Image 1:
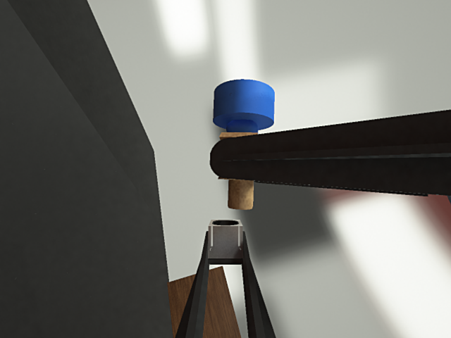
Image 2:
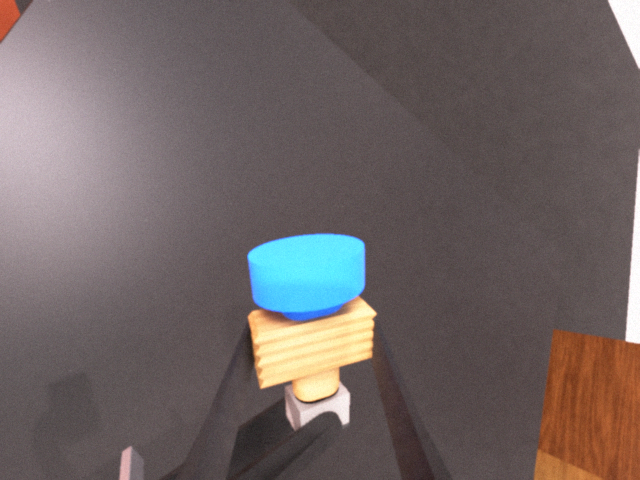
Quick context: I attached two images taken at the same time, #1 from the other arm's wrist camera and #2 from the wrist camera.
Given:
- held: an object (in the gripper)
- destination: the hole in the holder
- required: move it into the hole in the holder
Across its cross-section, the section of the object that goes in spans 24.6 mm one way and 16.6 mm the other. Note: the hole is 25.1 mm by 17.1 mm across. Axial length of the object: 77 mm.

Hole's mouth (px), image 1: [225, 222]
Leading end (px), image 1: [240, 207]
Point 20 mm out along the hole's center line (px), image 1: [225, 193]
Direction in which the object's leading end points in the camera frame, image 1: [-0.04, 1.00, -0.03]
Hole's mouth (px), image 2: [316, 389]
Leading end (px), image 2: [316, 387]
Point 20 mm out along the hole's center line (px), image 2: [315, 358]
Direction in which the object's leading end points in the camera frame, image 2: [0.05, 0.95, 0.31]
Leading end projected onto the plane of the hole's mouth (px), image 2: [316, 404]
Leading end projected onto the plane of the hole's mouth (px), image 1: [240, 223]

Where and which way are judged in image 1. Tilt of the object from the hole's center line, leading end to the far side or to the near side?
Far side

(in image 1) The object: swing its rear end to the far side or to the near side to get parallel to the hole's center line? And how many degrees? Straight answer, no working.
3.0° to the far side

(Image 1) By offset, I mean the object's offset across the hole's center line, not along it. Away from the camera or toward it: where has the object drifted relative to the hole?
Toward it

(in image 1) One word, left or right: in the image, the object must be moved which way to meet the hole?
left

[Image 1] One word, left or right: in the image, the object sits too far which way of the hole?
right

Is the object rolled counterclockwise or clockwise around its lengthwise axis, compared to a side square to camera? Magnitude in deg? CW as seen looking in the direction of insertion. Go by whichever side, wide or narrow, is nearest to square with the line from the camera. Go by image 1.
4.4° clockwise

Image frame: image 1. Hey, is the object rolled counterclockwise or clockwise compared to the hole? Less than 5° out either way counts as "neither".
Clockwise

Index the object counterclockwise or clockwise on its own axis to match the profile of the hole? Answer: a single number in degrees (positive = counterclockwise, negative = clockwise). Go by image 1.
8.5

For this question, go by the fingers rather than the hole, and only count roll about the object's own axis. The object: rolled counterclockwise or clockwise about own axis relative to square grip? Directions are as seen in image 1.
Counterclockwise

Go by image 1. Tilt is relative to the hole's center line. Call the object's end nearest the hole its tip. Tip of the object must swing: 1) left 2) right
2
